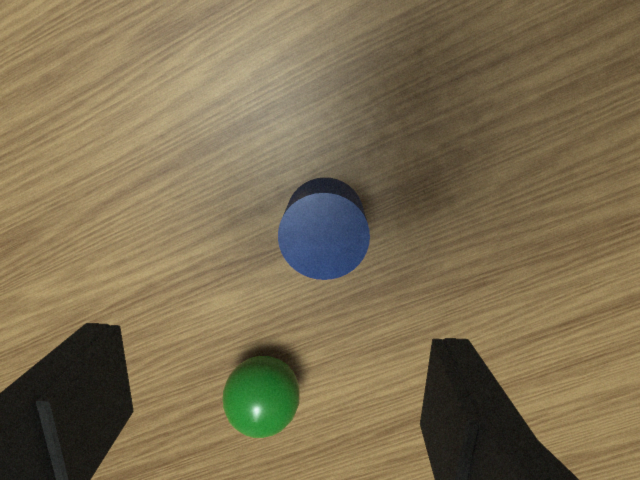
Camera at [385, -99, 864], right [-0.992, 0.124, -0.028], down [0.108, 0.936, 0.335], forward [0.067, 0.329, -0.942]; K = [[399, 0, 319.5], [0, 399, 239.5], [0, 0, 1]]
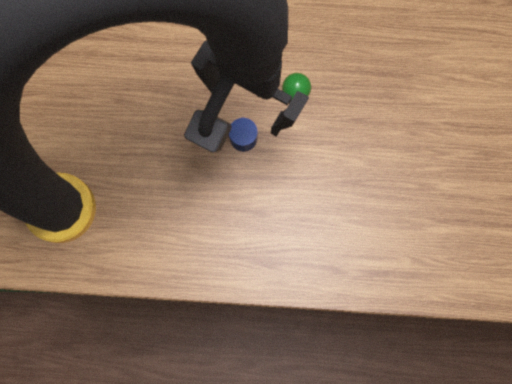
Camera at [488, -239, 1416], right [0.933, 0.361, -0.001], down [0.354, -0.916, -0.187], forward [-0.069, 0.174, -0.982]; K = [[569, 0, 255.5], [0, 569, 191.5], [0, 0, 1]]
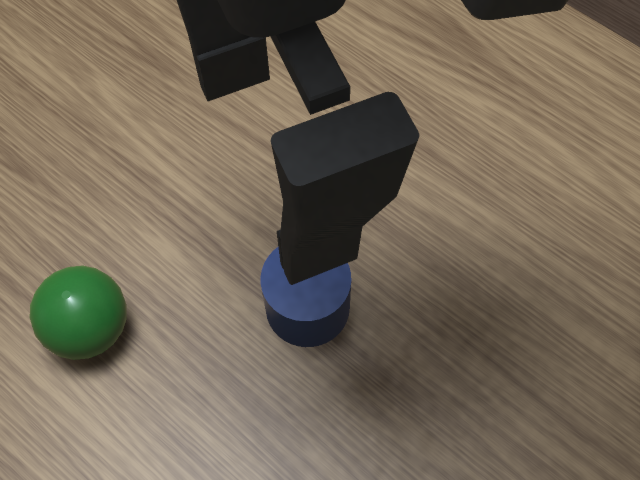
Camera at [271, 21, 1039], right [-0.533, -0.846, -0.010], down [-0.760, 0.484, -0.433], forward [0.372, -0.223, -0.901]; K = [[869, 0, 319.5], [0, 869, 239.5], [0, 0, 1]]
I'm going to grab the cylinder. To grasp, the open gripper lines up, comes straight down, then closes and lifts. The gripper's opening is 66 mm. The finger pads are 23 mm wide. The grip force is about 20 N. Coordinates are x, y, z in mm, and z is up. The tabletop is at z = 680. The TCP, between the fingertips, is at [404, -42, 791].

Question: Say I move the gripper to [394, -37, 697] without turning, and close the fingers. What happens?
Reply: It's held firmly, and lifts cleanly.
